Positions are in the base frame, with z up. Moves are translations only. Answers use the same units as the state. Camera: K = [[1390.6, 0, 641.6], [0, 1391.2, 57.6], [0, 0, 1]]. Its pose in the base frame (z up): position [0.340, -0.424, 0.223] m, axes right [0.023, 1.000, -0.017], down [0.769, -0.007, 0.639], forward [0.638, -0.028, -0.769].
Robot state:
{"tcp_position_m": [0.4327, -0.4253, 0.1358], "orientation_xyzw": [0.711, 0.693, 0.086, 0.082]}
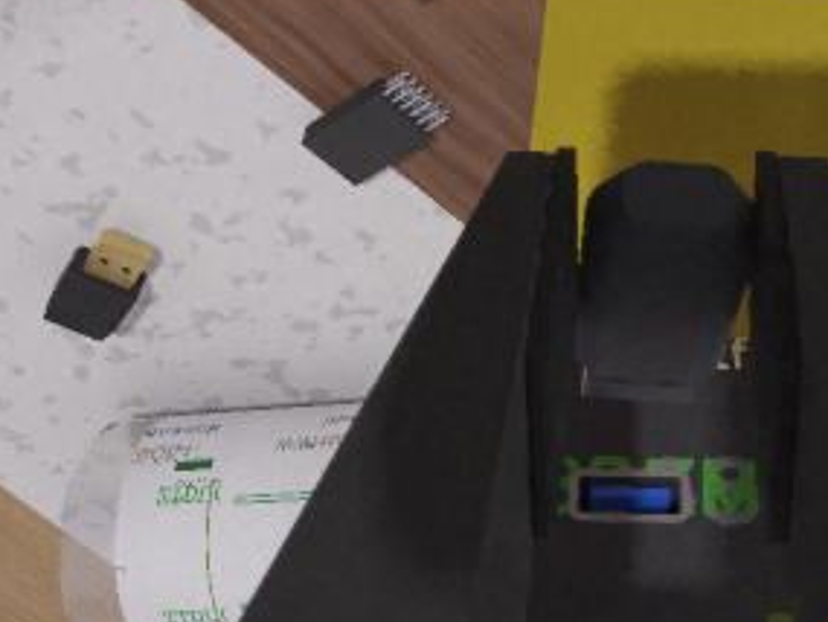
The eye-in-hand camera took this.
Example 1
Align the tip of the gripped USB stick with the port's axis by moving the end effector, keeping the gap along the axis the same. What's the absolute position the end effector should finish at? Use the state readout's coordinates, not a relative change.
[0.4327, -0.4264, 0.1326]
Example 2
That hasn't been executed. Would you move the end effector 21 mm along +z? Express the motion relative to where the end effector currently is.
[0.0000, 0.0000, 0.0210]
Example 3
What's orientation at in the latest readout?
[0.711, 0.693, 0.086, 0.082]
